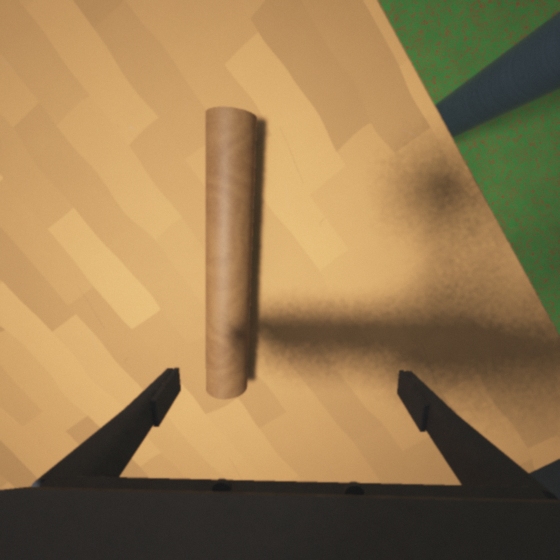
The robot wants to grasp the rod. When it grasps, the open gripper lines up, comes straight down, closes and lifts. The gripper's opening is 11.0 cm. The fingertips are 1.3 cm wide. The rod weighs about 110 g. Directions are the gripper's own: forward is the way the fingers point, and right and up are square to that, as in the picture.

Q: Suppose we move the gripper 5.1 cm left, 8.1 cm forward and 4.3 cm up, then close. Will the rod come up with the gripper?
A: Yes.

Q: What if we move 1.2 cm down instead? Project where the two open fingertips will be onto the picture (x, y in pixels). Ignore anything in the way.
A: [182, 398] and [395, 401]

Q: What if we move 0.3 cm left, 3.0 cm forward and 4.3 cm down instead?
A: [198, 411] and [368, 414]

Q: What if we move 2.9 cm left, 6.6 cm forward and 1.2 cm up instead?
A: [173, 313] and [324, 314]

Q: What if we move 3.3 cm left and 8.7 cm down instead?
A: [136, 510] and [325, 516]

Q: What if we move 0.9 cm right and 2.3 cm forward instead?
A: [209, 357] and [398, 359]

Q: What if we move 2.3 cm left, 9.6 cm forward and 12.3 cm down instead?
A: [205, 437] and [322, 439]

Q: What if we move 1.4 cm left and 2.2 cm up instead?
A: [148, 337] and [372, 339]

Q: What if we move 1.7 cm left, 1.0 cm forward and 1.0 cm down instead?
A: [158, 383] and [356, 386]
